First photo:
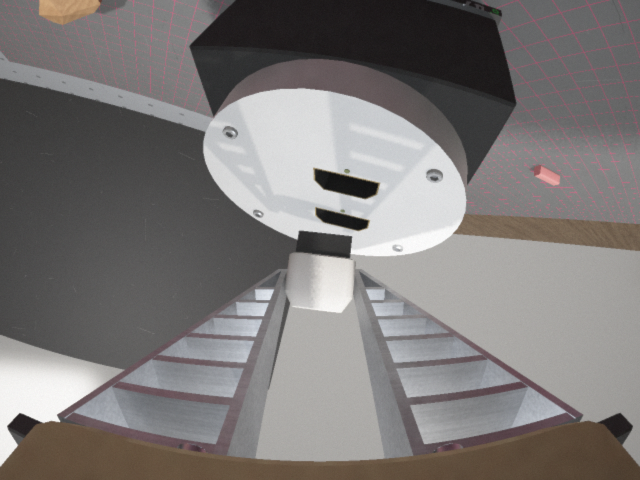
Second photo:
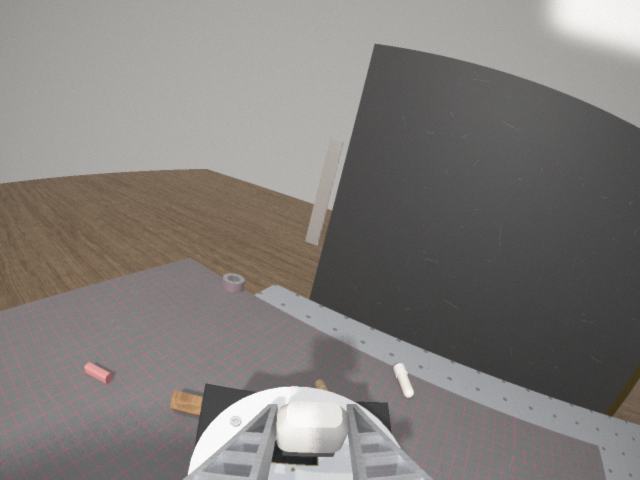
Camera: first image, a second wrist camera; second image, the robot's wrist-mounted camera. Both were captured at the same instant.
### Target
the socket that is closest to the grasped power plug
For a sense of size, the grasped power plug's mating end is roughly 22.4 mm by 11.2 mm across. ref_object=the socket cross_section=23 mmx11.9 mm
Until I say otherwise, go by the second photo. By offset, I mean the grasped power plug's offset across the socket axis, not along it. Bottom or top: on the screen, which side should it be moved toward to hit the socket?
bottom
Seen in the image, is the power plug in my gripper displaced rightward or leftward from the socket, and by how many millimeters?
Rightward, 5 mm
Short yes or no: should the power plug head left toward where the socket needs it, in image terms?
Yes
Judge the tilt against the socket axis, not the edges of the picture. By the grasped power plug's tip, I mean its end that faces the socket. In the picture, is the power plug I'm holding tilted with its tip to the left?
No
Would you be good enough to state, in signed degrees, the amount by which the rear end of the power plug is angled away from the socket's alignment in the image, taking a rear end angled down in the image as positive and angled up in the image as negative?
-9°
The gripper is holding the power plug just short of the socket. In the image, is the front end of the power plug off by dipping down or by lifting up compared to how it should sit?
down
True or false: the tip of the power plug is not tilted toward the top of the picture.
True
